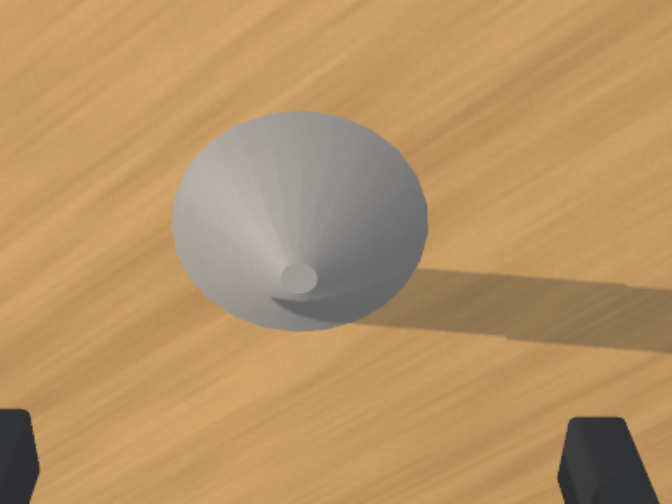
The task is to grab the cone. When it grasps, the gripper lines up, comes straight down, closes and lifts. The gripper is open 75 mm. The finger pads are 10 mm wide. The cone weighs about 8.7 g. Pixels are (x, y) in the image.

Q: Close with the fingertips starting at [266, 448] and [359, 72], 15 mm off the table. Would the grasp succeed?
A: No
